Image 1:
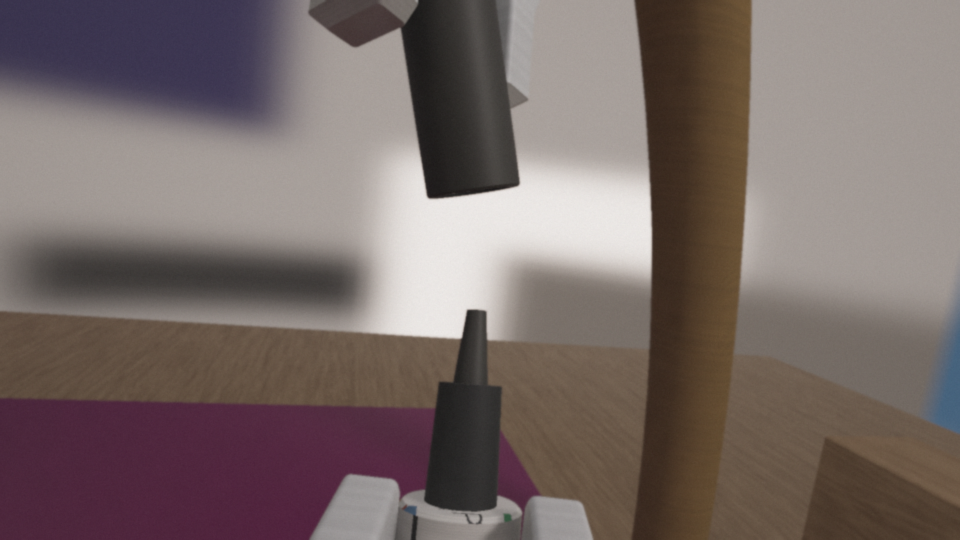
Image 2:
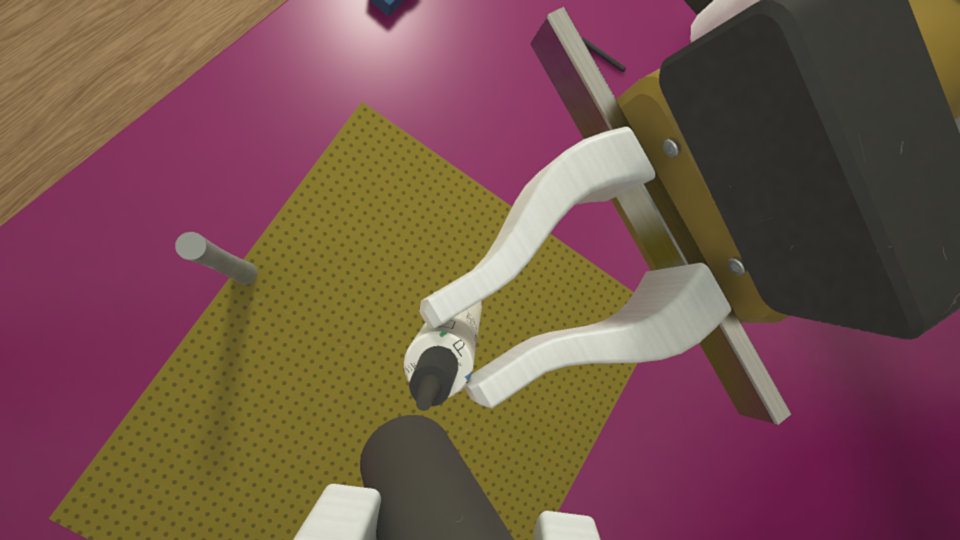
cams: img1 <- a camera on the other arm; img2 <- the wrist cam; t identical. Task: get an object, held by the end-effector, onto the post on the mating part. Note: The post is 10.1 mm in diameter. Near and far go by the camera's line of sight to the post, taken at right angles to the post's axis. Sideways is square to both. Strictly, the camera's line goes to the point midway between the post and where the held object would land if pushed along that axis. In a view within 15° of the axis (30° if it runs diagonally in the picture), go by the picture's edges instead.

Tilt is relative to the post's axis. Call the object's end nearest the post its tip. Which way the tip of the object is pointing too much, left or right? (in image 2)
It points too much to the left.
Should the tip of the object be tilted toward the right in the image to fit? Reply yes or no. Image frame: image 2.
yes
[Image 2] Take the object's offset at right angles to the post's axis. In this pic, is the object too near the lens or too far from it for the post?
Too far
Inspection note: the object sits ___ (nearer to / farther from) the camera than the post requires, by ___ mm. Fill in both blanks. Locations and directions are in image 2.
Farther from, 2.4 mm
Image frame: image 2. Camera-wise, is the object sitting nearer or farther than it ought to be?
farther
